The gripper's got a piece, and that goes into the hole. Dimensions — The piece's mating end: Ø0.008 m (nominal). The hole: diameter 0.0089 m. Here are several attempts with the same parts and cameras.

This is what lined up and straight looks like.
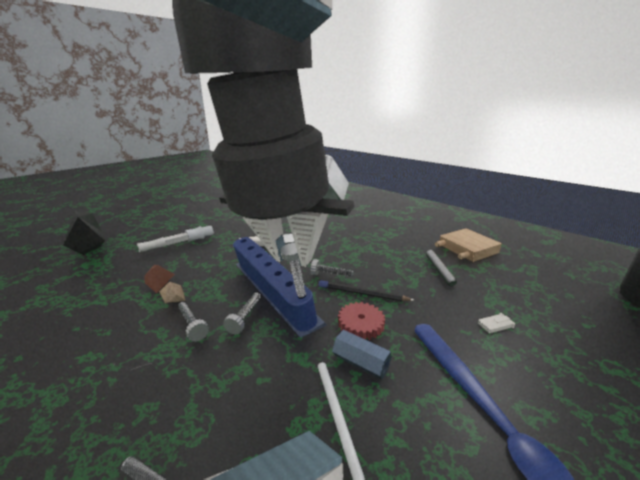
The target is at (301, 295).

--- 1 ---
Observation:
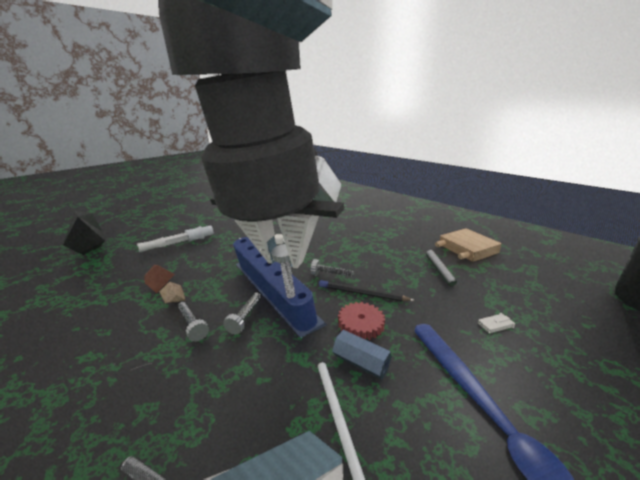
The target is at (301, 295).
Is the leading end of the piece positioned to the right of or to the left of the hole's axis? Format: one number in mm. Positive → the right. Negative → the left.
-9.6

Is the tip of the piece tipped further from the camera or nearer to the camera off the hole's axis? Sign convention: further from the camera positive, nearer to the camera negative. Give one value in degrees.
2.0
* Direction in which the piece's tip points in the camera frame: [0.09, 0.85, 0.52]
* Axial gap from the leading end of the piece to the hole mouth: 2.5 mm

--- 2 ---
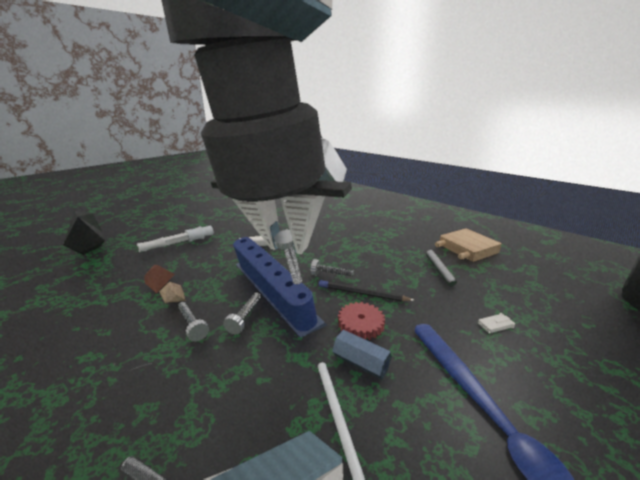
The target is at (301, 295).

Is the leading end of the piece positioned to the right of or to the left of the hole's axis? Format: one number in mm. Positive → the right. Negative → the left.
-0.8

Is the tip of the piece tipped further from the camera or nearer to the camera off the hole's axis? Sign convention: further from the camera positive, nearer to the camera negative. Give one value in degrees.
5.0
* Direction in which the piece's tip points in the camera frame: [0.16, 0.81, 0.57]
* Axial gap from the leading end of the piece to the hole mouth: 18.2 mm

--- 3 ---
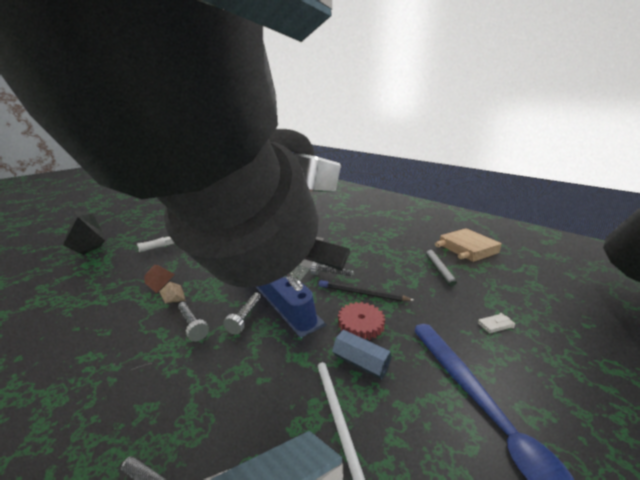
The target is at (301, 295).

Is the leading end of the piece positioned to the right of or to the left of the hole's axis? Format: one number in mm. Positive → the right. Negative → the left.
-1.1

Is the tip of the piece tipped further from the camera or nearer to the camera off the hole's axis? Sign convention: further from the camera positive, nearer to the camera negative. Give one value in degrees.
27.3
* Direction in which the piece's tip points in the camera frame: [0.20, 0.50, 0.84]
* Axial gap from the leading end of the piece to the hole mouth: 12.0 mm

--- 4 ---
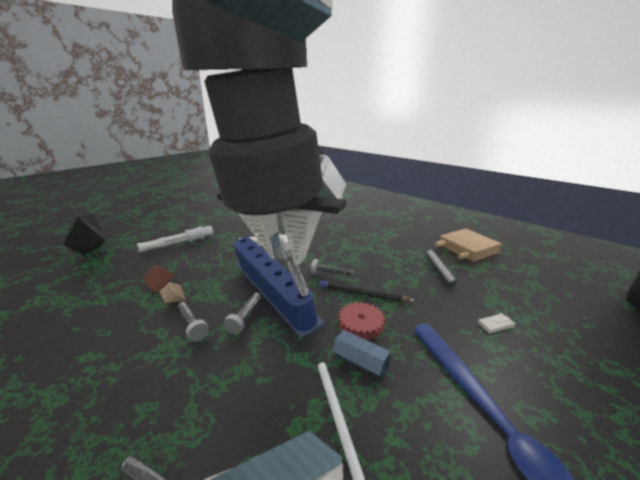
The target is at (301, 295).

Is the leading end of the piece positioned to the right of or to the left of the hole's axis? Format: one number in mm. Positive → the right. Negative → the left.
3.7

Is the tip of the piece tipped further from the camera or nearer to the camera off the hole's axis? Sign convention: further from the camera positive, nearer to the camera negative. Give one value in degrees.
-8.2
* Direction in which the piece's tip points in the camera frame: [0.34, 0.86, 0.37]
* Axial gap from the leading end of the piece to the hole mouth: 4.0 mm

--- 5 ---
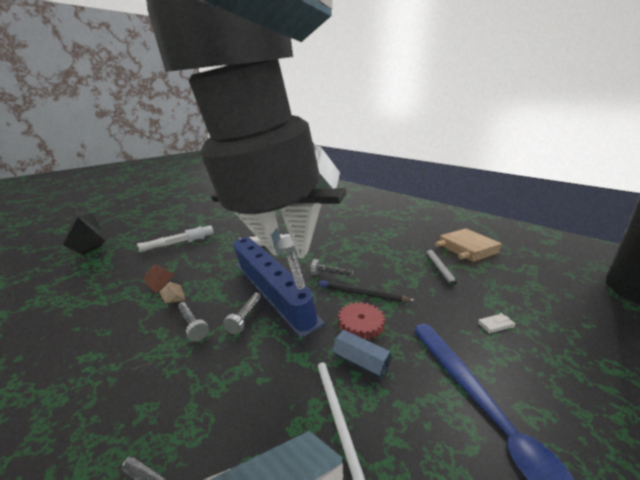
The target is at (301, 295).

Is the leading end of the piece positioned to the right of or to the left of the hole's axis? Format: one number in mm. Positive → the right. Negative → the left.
1.2

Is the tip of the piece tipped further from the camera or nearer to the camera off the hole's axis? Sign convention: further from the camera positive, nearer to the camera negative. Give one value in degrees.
0.6
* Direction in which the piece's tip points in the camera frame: [0.21, 0.84, 0.51]
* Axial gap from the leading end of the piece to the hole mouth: 7.5 mm

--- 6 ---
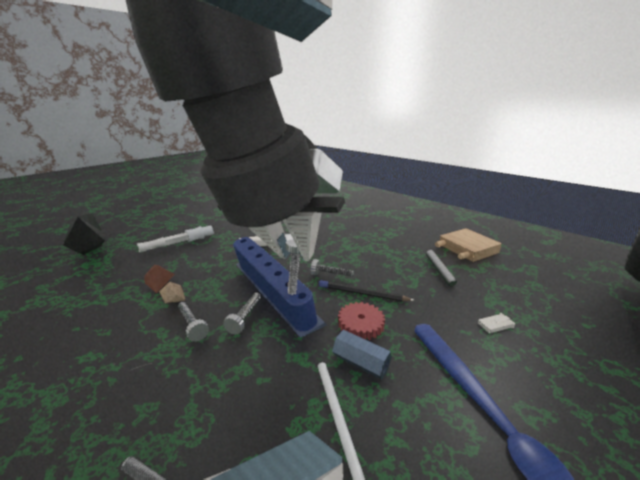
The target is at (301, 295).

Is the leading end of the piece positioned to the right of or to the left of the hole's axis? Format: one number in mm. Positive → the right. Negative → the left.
-8.3

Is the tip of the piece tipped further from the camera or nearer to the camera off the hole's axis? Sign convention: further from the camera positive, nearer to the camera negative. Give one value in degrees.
-7.1
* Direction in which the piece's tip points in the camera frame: [-0.11, 0.93, 0.34]
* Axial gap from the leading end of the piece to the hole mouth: 1.3 mm

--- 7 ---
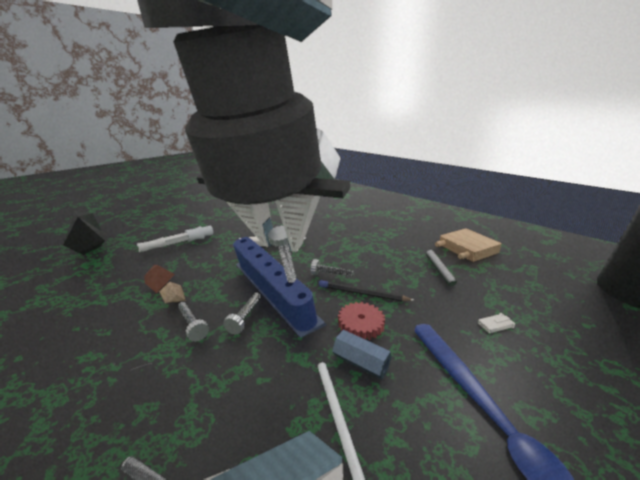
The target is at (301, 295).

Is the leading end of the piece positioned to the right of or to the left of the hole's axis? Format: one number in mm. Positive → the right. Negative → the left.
-5.4

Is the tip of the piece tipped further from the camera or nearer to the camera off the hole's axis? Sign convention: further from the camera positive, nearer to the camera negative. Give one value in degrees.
6.0
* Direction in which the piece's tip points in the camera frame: [0.14, 0.80, 0.58]
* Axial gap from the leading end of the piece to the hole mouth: 26.1 mm
